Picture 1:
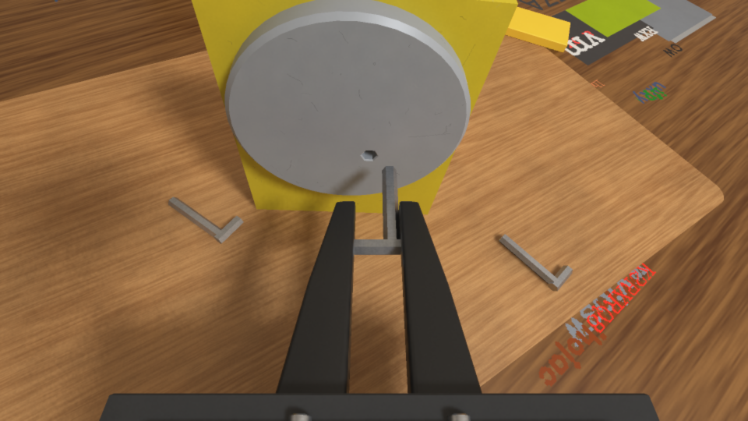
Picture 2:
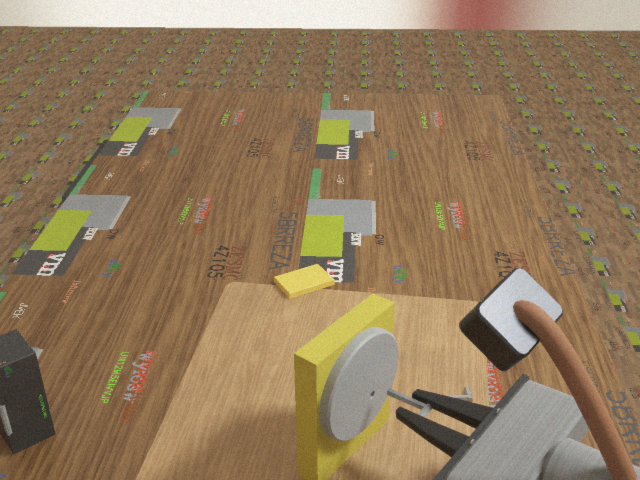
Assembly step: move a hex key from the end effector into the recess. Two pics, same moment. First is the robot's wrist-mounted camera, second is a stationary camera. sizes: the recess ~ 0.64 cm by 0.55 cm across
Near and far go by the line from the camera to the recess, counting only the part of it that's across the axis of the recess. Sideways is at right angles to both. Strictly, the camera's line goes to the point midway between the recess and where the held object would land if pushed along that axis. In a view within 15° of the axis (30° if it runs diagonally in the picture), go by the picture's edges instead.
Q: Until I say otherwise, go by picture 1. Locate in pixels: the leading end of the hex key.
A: [389, 169]

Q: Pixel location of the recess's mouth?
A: [369, 155]

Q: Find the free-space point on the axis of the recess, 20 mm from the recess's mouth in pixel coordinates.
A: [370, 196]

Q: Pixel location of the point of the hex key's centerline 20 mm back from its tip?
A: [390, 210]

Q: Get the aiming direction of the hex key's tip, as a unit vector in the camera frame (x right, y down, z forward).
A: [0.00, -0.79, 0.62]

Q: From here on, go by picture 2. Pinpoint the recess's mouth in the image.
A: [372, 395]

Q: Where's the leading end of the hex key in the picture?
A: [388, 391]

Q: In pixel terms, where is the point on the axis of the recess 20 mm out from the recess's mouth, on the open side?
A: [393, 406]

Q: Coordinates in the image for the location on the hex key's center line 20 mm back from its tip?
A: [410, 401]

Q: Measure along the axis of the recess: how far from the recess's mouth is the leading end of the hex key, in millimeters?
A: 10.0 mm

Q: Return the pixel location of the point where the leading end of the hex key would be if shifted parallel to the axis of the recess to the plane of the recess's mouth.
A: [377, 386]

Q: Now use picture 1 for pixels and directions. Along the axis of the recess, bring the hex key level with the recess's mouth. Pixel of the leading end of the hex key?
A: [388, 150]

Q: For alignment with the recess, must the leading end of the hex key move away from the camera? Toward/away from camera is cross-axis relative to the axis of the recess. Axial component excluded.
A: yes

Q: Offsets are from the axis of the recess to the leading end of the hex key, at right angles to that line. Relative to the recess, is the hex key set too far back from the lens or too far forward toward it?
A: Too far forward toward the lens, 3.0 mm.

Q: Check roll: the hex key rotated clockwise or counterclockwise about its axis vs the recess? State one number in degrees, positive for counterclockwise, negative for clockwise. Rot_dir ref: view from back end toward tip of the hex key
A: +6

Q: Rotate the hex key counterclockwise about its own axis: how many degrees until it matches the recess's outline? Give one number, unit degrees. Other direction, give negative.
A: -6

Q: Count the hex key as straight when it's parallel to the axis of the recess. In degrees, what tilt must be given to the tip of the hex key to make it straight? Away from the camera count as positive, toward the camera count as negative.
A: -6°

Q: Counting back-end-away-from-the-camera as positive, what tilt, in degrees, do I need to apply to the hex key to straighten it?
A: 6 degrees

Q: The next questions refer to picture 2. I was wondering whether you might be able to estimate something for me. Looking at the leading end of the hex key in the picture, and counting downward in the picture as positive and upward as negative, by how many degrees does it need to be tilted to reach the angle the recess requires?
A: -3°

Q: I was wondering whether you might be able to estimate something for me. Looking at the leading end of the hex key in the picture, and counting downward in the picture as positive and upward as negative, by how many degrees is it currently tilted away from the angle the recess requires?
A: +3°
